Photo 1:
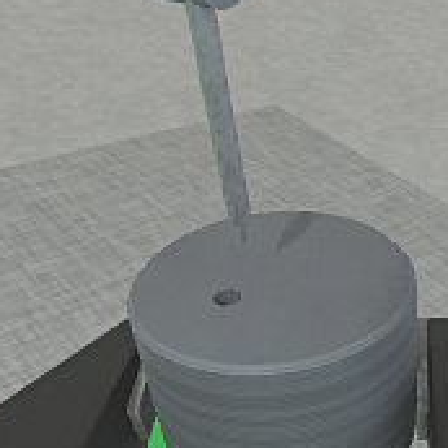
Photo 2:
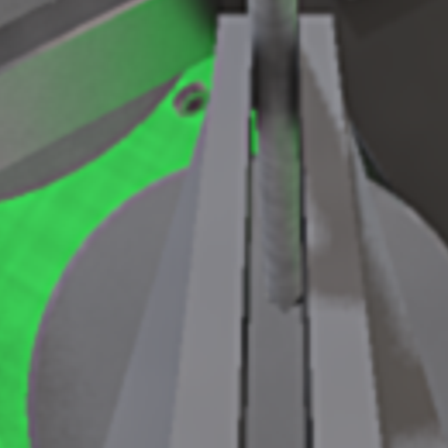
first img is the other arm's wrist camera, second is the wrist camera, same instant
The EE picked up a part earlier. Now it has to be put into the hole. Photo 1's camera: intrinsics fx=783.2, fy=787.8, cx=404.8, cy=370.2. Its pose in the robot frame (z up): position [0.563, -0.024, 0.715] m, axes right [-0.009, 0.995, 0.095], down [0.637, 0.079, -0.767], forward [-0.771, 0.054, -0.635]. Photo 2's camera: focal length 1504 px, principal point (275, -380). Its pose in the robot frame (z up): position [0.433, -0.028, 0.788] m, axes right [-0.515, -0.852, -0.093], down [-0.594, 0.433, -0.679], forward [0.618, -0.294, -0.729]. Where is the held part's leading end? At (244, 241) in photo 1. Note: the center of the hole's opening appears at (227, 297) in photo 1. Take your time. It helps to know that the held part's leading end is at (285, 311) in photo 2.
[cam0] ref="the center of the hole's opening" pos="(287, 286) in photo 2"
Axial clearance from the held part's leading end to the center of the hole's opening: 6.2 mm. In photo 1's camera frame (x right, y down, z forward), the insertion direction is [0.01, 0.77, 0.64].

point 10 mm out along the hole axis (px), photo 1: (214, 229)
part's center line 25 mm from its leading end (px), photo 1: (207, 44)
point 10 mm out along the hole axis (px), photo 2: (287, 234)
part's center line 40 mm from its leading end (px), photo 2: (273, 25)
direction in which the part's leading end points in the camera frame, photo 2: [0.02, 0.76, 0.65]
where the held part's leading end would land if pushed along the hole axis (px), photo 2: (285, 341)
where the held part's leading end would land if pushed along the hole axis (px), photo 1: (250, 281)
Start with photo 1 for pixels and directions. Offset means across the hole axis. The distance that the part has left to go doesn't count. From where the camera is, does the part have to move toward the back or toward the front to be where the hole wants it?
front
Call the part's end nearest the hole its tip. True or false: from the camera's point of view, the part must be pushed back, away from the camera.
False
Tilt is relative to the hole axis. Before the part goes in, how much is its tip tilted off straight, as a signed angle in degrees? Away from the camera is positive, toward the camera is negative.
+3°
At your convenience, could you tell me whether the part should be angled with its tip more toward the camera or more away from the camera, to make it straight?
Toward
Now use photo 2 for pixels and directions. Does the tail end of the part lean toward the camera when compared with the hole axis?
no
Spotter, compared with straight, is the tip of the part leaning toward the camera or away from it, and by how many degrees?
Toward the camera, 3°
